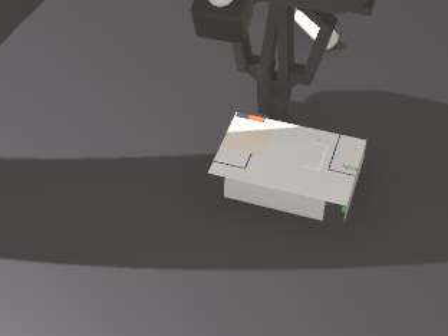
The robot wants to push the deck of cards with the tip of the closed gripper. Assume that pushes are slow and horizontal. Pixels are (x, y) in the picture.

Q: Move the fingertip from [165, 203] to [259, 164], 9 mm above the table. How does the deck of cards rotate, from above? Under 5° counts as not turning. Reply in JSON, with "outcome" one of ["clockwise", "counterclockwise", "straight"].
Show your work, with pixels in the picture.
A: In the picture, it goes mostly right.
The center of mass is at [287, 166].
The push's line passes above the center of mass.
Pushing right, above the center of mass, turns it clockwise.
Answer: {"outcome": "clockwise"}
